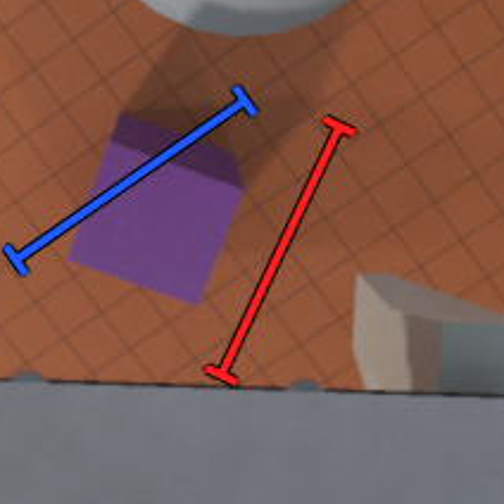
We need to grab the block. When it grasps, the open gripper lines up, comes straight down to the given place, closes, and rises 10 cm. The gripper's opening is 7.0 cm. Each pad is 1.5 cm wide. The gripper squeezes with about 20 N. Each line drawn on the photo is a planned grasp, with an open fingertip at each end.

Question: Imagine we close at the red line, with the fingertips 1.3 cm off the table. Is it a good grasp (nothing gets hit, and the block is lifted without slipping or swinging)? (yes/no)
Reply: no
